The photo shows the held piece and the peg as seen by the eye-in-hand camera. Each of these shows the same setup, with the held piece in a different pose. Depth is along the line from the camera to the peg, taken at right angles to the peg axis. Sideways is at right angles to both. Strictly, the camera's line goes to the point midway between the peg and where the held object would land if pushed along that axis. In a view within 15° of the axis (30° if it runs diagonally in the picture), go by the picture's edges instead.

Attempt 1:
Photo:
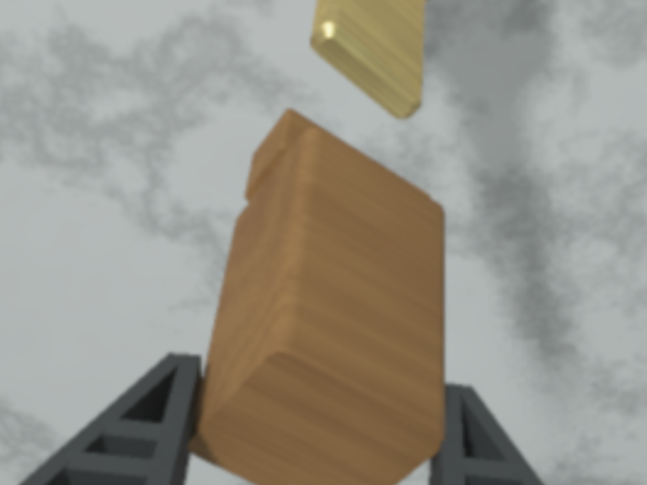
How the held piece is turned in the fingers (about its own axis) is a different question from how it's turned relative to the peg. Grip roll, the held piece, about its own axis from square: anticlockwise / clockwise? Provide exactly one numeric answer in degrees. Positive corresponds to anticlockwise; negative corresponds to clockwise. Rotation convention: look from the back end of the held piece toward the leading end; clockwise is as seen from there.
-29

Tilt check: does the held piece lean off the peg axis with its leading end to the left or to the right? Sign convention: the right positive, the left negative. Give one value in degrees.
0

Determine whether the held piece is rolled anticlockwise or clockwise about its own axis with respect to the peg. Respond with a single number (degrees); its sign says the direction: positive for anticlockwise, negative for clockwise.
7

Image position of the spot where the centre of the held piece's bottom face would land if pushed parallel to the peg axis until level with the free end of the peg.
(352, 92)

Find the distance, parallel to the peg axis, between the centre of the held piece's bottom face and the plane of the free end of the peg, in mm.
26.1 mm

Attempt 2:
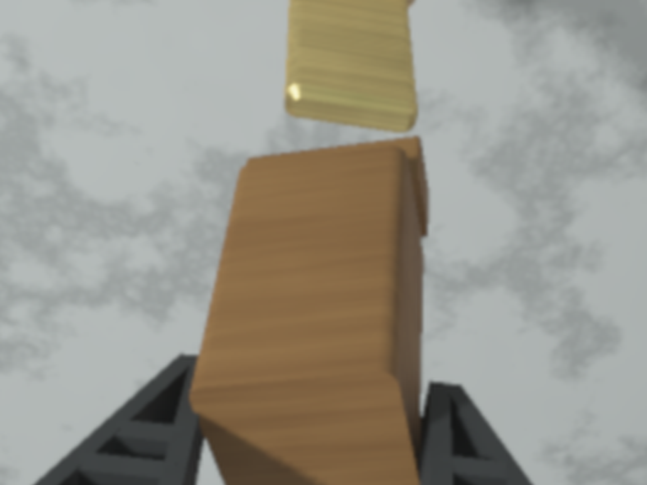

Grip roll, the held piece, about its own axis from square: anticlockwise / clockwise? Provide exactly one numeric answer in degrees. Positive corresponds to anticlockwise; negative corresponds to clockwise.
16

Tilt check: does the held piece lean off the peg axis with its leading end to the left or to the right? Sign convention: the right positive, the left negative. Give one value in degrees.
4

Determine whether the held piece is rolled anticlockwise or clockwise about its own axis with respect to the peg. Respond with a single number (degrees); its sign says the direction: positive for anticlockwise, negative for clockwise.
21

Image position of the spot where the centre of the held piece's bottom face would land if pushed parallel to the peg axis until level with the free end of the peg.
(337, 112)

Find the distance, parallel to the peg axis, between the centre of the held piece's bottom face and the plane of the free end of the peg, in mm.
18.9 mm

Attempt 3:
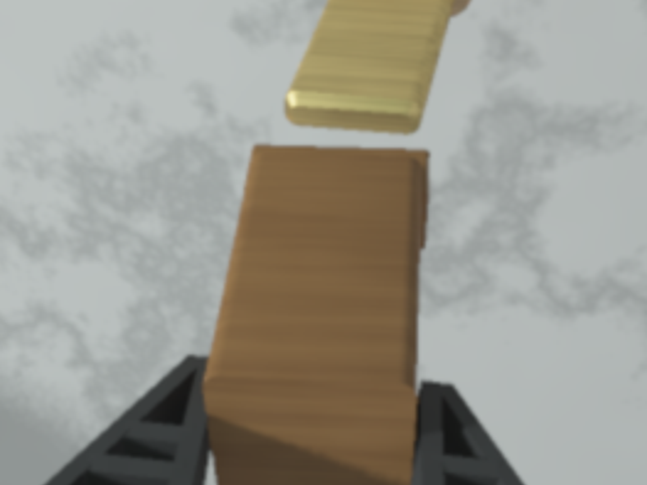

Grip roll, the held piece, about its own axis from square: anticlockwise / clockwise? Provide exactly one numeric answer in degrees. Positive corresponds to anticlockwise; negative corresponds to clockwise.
6

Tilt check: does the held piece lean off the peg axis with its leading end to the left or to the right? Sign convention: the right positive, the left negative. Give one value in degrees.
-7

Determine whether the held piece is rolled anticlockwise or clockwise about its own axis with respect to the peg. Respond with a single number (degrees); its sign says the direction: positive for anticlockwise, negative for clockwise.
-1

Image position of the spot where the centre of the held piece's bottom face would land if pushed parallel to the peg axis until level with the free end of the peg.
(354, 135)

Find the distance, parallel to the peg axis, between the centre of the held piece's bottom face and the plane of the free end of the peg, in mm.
12.2 mm

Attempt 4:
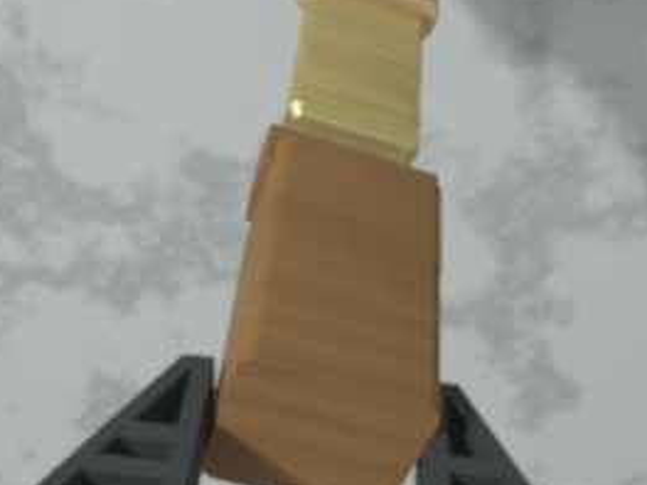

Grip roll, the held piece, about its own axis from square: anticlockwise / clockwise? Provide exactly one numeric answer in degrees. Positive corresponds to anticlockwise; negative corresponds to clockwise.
-13

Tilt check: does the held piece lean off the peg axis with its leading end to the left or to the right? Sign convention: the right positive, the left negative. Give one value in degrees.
0

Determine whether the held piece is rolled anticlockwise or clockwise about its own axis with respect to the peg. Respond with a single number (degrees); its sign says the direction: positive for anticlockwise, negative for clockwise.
0

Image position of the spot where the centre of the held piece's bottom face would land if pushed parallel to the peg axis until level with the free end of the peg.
(348, 141)

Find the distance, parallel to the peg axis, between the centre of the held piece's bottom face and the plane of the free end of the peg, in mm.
10.3 mm

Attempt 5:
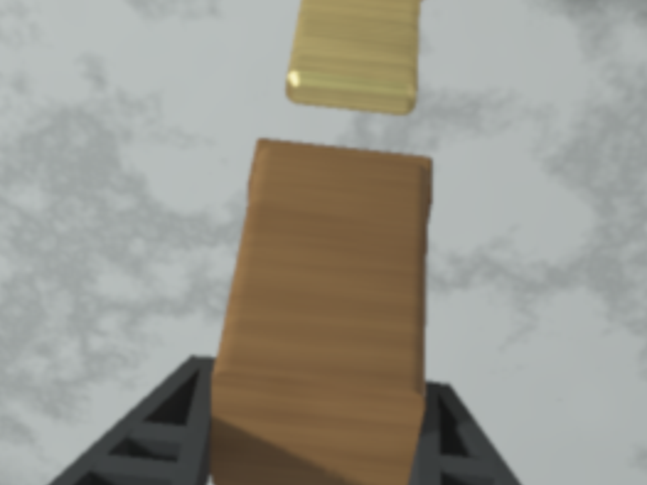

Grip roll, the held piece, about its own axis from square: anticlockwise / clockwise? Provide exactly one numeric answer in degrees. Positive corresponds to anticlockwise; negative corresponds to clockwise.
0

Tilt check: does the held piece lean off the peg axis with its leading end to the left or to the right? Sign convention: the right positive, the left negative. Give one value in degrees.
0

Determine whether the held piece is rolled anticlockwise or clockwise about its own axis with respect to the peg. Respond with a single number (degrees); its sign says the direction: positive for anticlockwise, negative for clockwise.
0

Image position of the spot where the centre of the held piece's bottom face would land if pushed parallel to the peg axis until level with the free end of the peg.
(350, 98)

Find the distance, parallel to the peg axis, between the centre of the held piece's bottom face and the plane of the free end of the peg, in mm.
24.0 mm

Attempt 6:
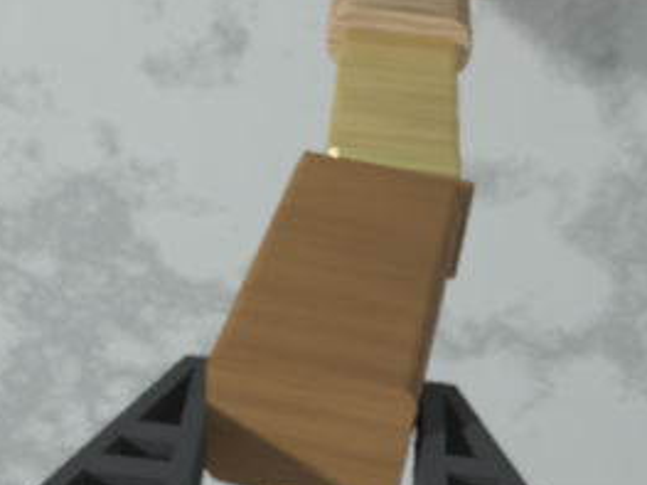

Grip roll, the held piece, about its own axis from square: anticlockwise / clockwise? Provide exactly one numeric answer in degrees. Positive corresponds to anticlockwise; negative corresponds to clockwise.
0

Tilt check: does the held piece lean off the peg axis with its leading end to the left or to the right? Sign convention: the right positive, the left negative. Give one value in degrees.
8

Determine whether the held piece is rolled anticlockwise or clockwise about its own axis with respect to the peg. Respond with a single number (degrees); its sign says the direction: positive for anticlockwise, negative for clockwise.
0

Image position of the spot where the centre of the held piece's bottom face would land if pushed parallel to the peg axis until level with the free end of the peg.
(386, 164)

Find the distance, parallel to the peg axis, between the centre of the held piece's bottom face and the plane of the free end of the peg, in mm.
9.7 mm

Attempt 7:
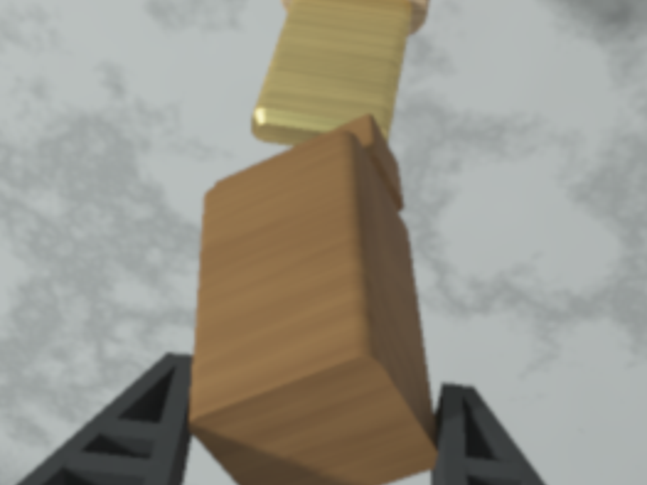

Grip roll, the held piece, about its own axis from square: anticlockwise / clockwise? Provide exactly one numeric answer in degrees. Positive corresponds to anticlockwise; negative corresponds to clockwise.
31

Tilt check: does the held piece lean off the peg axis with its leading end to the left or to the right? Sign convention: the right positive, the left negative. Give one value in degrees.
-10

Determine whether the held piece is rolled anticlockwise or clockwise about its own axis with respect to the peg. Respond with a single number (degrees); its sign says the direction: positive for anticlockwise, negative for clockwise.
31

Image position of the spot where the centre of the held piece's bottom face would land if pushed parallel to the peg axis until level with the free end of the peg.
(315, 139)

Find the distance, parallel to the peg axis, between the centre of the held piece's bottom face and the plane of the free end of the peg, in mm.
10.4 mm

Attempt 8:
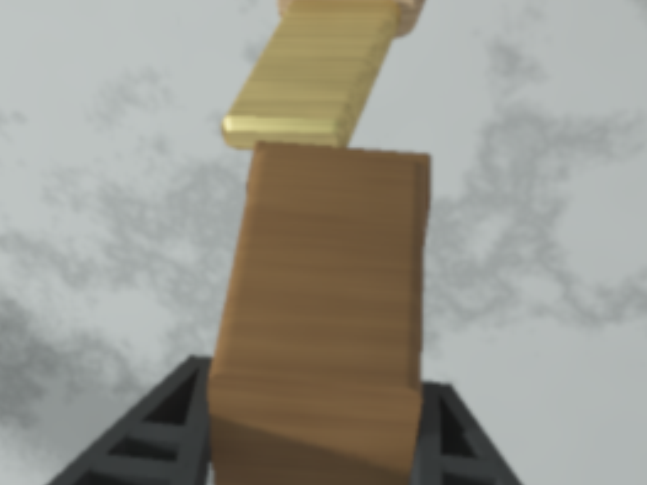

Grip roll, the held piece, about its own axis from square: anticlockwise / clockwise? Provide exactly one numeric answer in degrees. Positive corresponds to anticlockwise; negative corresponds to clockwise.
2

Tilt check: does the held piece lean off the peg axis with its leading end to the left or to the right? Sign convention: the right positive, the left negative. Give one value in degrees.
-9

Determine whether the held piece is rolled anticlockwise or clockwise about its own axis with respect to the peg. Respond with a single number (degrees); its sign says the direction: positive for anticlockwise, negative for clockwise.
-9

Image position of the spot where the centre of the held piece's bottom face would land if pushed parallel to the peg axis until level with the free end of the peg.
(360, 130)

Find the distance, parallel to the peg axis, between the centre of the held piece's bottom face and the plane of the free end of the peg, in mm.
14.1 mm
